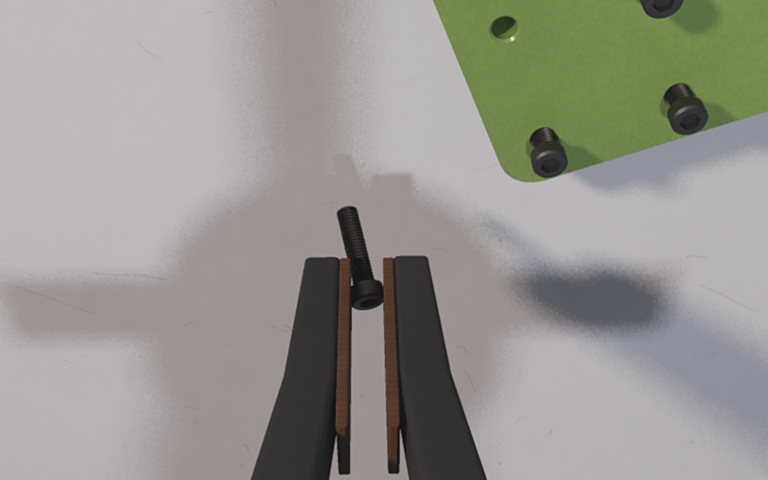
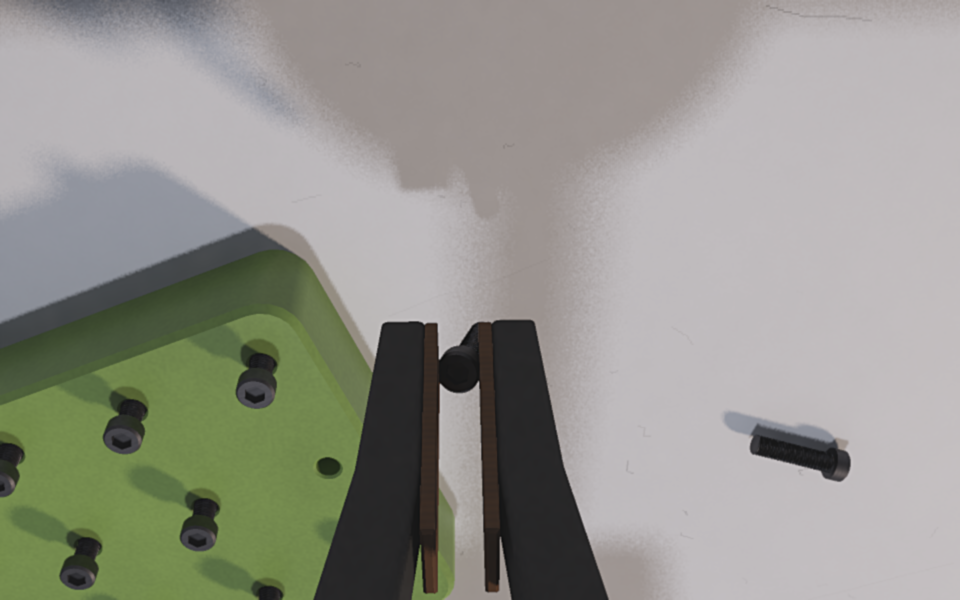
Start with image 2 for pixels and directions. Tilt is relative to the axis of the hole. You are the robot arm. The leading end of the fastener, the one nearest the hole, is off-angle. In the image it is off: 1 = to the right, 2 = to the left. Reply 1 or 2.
1

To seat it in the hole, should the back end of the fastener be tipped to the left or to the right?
right

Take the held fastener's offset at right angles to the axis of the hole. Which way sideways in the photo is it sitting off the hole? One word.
right

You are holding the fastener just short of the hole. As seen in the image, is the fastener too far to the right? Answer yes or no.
Yes

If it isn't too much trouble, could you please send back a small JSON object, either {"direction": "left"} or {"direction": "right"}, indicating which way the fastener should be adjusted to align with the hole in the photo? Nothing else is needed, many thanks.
{"direction": "left"}

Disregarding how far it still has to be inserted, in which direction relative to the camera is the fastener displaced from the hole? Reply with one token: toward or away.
toward

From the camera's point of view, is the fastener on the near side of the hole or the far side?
The near side.

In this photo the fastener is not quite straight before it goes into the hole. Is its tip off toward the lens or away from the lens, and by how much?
Away from the lens, 17°

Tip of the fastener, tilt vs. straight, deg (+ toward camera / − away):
-17°
